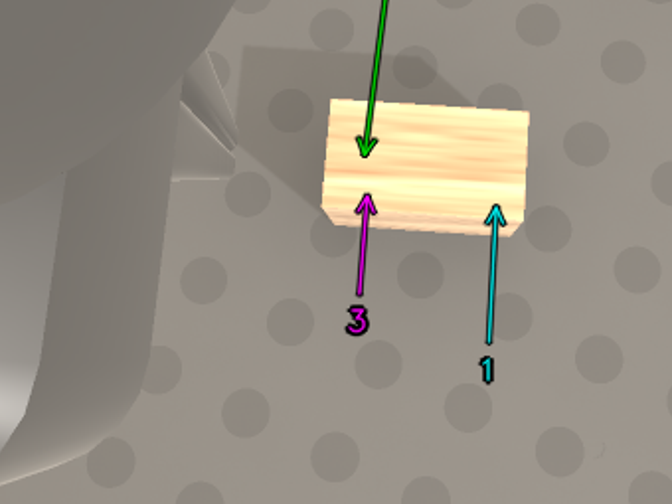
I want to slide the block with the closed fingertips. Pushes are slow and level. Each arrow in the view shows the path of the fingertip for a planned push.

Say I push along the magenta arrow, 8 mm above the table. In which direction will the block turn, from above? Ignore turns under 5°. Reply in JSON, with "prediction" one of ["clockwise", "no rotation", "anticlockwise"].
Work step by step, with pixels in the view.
The push goes from [359, 294] to [367, 196].
In the view, it goes mostly up.
The center of mass is at [425, 171]. Projected to the push's height, it's at [425, 176].
The push's line passes left of the center of mass.
Pushing up, left of the center of mass, turns it clockwise.
Answer: {"prediction": "clockwise"}
